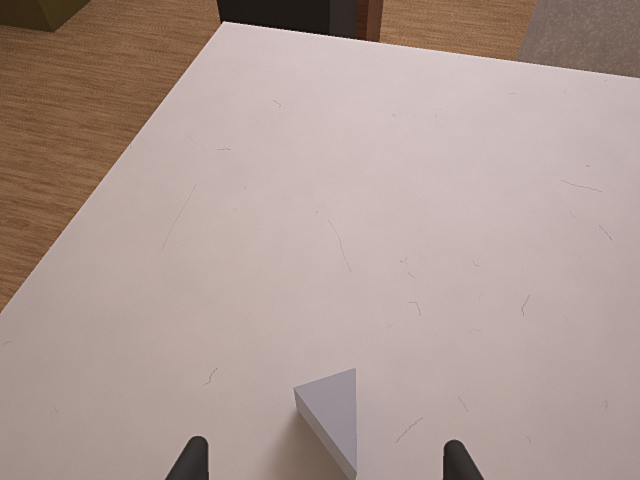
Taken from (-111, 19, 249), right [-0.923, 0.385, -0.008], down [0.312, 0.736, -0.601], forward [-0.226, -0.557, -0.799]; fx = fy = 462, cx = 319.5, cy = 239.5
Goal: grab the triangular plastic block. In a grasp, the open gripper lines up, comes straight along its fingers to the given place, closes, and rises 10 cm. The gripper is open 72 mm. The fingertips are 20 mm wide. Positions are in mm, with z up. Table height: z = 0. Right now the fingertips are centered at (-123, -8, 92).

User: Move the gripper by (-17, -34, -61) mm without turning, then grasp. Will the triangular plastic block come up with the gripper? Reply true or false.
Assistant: false

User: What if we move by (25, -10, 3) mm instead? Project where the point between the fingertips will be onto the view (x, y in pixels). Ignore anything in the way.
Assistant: (236, 468)
